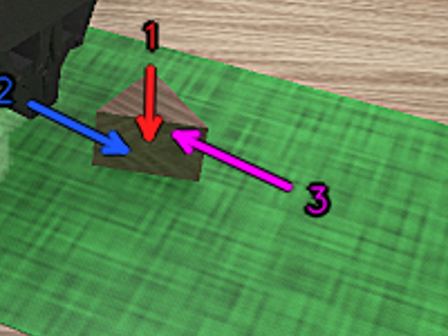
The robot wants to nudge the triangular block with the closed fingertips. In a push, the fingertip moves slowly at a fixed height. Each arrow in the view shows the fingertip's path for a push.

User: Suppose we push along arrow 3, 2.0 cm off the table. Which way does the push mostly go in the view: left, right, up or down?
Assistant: left

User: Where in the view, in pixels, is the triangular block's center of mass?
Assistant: (148, 129)

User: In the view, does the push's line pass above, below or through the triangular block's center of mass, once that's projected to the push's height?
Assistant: Through it

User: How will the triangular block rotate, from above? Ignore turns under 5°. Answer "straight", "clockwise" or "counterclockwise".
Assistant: straight
